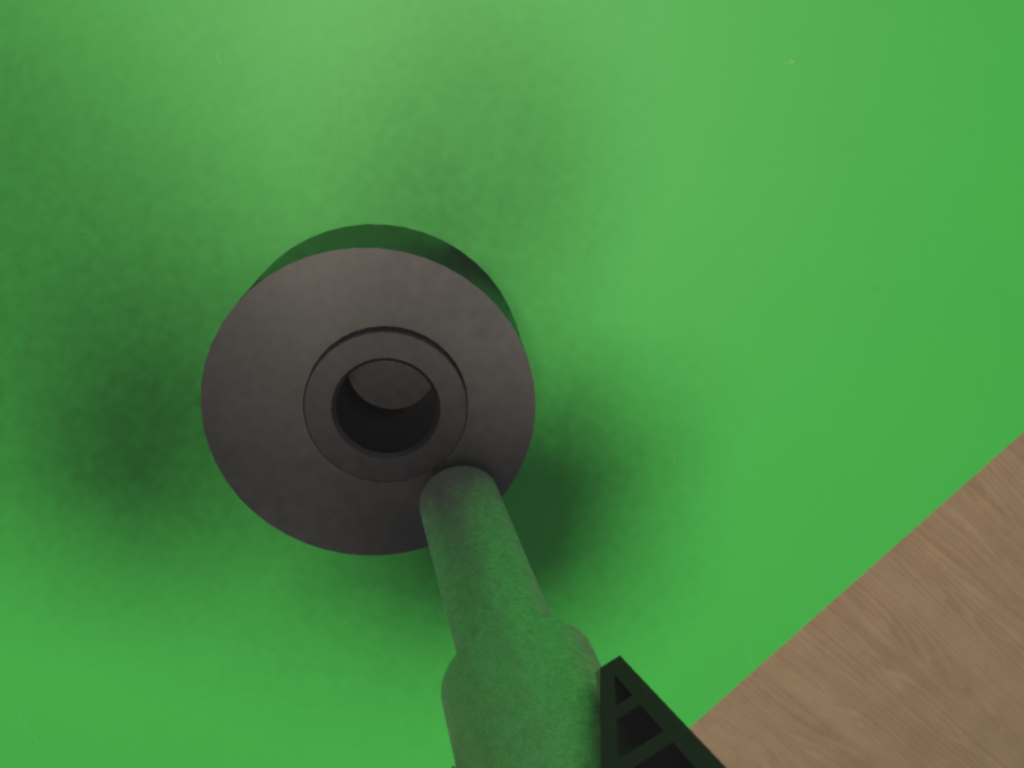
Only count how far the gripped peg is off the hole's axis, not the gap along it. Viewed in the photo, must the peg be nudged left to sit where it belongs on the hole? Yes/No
Yes
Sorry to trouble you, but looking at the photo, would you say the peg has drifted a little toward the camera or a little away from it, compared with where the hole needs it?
away
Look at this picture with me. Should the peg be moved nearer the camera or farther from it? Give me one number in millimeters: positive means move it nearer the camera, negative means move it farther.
+24 mm
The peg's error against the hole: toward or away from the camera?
Away
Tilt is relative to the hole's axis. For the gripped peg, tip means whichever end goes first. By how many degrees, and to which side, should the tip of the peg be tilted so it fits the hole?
9° to the right
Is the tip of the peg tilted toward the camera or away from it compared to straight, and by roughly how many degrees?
Toward the camera, 4°
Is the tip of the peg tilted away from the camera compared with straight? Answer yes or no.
no
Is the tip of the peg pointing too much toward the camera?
Yes
